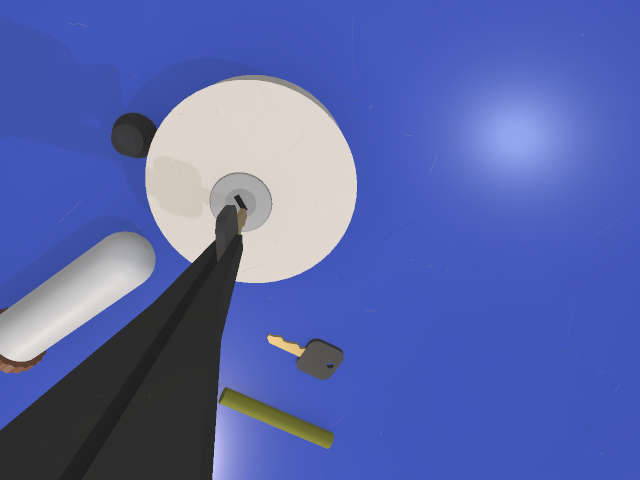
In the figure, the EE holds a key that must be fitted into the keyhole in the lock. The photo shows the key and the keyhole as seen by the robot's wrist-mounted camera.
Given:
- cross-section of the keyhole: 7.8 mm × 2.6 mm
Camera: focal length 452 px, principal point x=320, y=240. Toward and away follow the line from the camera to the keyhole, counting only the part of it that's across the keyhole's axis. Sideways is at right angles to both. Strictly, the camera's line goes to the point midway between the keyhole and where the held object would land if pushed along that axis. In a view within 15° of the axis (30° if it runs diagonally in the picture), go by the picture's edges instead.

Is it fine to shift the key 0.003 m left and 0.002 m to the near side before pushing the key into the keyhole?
Not yet. Tilt the key's tail end 4 degrees right and 3 degrees to the far side, pivoting on its tip. Turn it 26 degrees counterclockwise, as seen from its tail end. Then make that move, and guide it straight in.
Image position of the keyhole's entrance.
x=240, y=203
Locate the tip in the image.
x=244, y=214
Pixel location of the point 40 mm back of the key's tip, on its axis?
x=225, y=247
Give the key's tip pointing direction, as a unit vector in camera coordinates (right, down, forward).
[0.00, -0.33, 0.94]
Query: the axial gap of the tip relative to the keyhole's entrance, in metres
0.006 m
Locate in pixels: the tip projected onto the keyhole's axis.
x=239, y=208
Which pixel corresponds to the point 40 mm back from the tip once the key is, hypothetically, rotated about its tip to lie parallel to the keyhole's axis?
x=231, y=254
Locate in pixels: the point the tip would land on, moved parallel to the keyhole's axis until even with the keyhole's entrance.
x=245, y=210
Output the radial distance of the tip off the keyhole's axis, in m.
0.004 m
